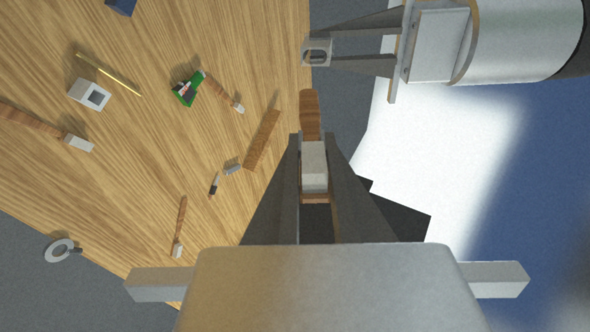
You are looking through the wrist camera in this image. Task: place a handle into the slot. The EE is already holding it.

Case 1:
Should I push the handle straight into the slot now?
No. Swing the handle's back end 8° left and 3° away from the camera, pivoting on its leading end. Shift the handle 3 mm left and 7 mm toward the camera. Then slide it straight in.

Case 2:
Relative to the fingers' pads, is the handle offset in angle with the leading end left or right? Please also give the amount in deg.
0°

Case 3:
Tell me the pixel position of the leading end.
(308,90)

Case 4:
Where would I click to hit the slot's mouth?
(314,56)

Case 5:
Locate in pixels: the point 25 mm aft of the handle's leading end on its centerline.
(309,106)

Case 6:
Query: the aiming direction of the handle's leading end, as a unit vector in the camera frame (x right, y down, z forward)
[0.01, -0.60, 0.80]

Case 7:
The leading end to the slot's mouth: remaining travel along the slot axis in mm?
46 mm

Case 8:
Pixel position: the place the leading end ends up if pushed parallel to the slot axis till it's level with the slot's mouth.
(315,67)

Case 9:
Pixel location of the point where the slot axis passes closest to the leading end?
(307,78)
